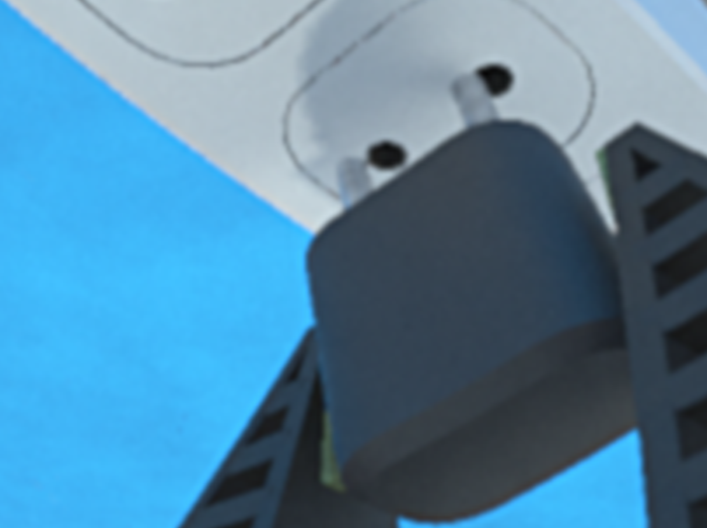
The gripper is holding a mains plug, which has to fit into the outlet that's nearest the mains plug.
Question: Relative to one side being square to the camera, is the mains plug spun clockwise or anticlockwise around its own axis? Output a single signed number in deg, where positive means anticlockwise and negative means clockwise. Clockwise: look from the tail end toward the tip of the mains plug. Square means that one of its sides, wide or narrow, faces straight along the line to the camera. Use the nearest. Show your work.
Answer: Across its tip, its midline runs from (339, 175) to (478, 75)
Square to the camera, that would run from (323, 154) to (491, 98)
So it's rolled about 22° anticlockwise
So: 22
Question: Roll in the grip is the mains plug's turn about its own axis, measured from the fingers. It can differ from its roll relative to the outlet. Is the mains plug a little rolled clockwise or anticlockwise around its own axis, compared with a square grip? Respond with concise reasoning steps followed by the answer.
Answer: Across its tip, its midline runs from (339, 175) to (478, 75)
Square in the fingers, that would run from (346, 181) to (471, 68)
So it's rolled about 8° clockwise
So: Clockwise
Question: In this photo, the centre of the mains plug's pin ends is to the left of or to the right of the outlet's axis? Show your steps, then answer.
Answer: Tip at (407, 127), outlet at (437, 120)
Gap along the axis ≈ 2.3 mm
Pushed straight in, it lands at (407, 115)
Its miss has a component of 30.2 px to the left
Scale that way ≈ 7.52 px/mm
Offset = 30.2 / 7.52 = 4.0 mm
So: Left
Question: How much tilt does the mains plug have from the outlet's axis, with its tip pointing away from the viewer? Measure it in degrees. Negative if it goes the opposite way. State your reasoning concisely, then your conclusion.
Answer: If it were straight, the mains plug would be seen about 41° from end-on
It's seen about 38° from end-on
Its tail end leans 41 - 38 = 3° toward the viewer, so its tip points away from the viewer
So: 3
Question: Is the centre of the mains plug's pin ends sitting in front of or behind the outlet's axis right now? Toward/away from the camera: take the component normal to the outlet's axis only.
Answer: In front
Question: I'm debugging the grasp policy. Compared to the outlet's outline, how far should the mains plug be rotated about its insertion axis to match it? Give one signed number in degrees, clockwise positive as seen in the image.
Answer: -7°
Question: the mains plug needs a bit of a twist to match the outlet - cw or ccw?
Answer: ccw
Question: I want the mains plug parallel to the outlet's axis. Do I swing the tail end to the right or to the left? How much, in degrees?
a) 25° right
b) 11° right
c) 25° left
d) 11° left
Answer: d
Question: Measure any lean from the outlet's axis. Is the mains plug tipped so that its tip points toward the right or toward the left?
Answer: Its tip points toward the left.
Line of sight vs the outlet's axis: 40°
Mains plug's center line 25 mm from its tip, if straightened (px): (409, 272)
